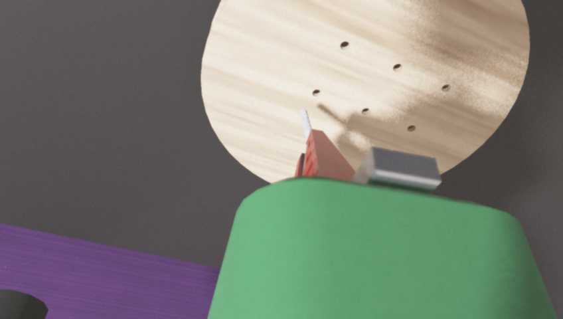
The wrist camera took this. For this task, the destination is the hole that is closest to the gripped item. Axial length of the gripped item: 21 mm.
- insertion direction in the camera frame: [0.01, -0.71, 0.71]
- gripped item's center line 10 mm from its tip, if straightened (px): (303, 129)
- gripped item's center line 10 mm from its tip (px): (308, 130)
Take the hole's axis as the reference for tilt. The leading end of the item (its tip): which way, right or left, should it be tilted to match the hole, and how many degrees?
Right, 9°
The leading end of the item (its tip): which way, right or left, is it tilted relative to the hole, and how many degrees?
Left, 9°
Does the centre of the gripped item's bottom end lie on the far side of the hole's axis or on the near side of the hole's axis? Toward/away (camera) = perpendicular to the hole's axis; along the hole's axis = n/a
near side
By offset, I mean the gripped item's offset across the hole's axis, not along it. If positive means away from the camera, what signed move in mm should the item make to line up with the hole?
+1.7 mm
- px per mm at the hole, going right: 2.5
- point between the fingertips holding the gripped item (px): (309, 147)
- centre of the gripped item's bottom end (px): (303, 112)
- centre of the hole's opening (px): (316, 93)
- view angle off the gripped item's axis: 44°
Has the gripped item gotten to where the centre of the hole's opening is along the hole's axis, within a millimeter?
no
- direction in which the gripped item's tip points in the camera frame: [-0.15, -0.75, 0.64]
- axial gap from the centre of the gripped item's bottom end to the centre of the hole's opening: 13.8 mm
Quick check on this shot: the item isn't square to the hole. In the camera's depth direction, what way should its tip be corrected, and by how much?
Away from the camera, 5°
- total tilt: 10°
